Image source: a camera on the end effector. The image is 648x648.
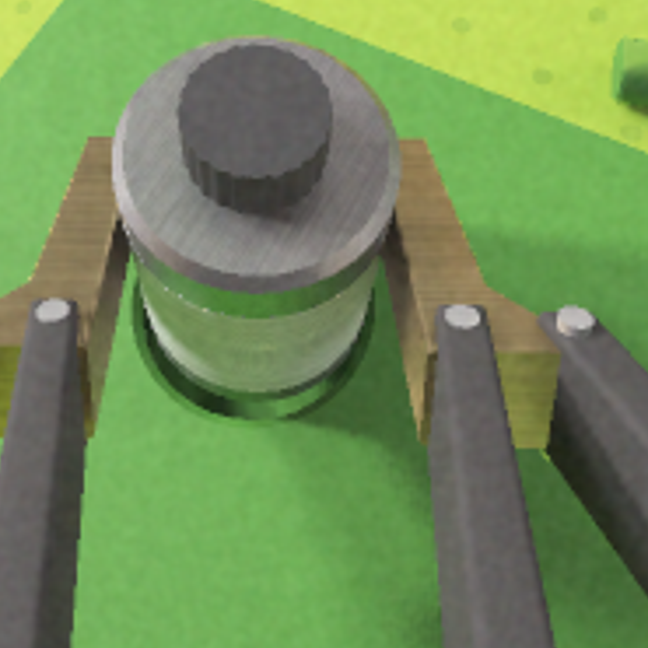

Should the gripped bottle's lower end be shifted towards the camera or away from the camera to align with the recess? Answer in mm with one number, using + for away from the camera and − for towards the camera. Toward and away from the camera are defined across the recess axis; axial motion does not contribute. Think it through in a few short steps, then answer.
Bottom at (255, 292), recess at (251, 299)
Gap along the axis ≈ 3.2 mm
Pushed straight in, it lands at (256, 297)
Its miss has a component of 0.3 px away from the camera
Scale that way ≈ 4.51 px/mm
Offset = 0.3 / 4.51 = 0.1 mm
Answer: -0.1
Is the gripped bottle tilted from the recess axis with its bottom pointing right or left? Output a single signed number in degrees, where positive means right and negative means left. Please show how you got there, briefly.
Bottom at (255, 292)
50 mm back along its center line: (255, 188)
If it were straight, that would be at (228, 190)
The difference has a component of 26.3 px right
At about 5.85 px/mm, that's 26.3 / 5.85 = 4.5 mm
Its upper end leans asin(4.5 / 50) = 5° that way, so its bottom points left
Answer: -5
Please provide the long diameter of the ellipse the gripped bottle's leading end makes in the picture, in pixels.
197
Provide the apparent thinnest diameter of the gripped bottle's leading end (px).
191
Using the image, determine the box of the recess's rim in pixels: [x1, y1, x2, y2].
[140, 196, 365, 416]
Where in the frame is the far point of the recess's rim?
(224, 199)
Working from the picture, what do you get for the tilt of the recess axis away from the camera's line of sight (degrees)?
20
